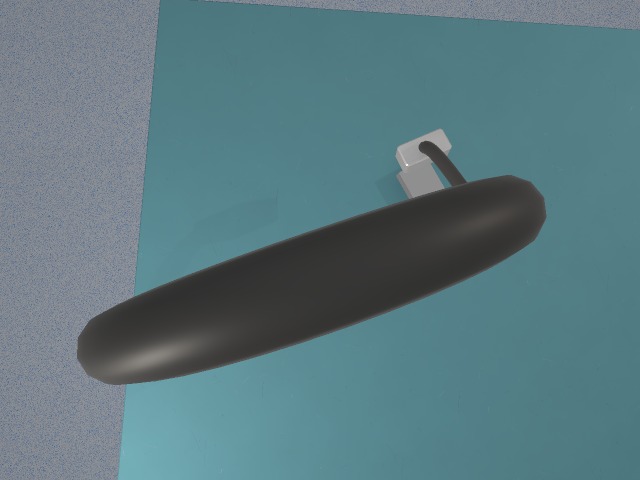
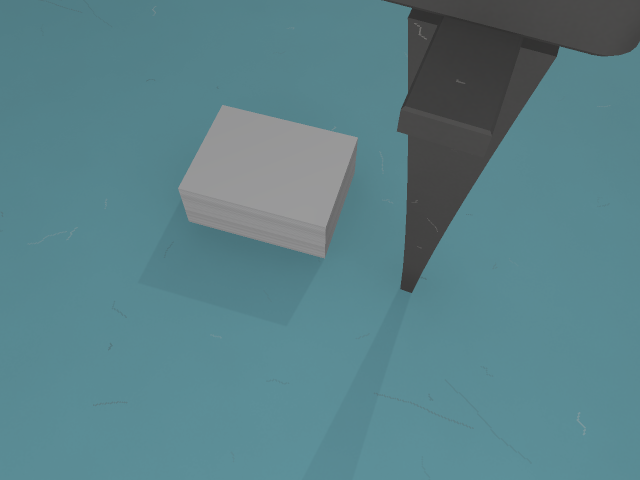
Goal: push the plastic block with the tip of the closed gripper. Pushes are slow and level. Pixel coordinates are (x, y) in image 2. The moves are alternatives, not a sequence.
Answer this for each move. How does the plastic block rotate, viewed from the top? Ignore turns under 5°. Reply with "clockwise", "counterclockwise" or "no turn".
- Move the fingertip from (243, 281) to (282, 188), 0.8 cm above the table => counterclockwise
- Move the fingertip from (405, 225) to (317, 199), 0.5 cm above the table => no turn
